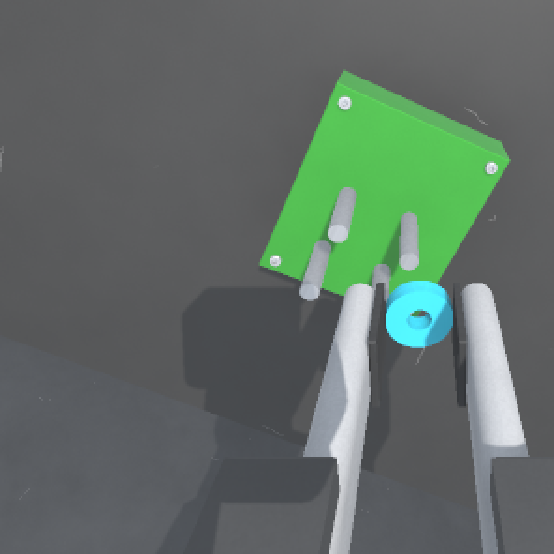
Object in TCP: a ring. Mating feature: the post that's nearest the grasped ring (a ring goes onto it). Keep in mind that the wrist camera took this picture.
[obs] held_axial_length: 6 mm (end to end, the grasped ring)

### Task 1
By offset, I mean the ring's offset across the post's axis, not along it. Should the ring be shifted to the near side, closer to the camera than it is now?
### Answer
Yes
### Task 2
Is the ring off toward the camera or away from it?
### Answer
away
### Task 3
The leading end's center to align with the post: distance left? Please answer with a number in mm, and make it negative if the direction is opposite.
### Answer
3
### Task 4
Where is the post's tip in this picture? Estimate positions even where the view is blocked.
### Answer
(409, 261)
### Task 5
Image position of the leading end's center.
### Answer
(418, 307)
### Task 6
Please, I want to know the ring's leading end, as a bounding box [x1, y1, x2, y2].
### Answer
[385, 279, 451, 334]
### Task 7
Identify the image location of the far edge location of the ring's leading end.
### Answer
(418, 334)
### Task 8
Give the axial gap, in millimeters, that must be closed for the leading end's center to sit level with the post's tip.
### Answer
20 mm
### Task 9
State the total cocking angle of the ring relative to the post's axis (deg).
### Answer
2
